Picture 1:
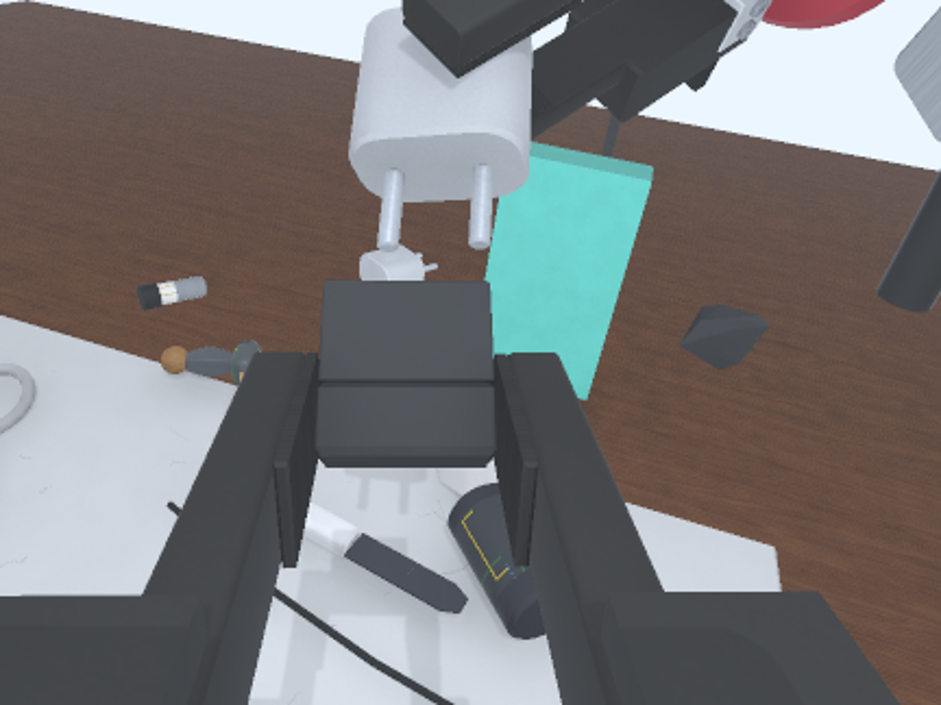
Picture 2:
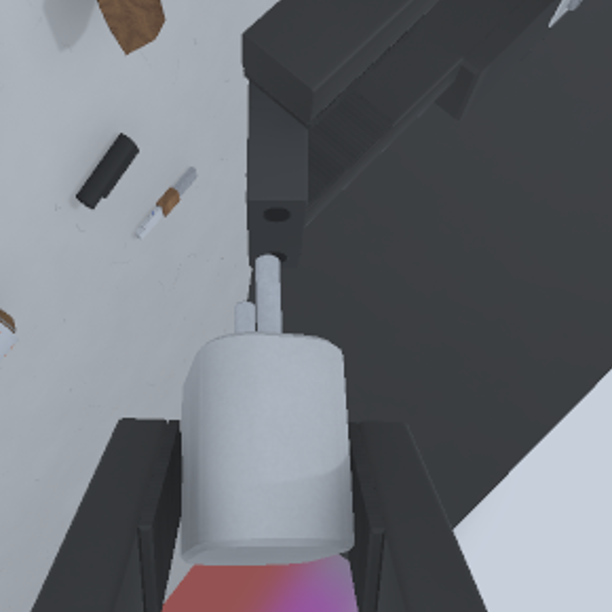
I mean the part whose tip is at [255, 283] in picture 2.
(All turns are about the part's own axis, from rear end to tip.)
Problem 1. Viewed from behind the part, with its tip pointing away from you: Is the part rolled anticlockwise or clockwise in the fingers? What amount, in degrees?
clockwise, 14°

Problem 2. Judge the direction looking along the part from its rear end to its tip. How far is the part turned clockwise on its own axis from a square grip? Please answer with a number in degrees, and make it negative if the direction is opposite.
14

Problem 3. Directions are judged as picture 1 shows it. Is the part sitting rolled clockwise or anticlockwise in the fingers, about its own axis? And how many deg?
anticlockwise, 14°
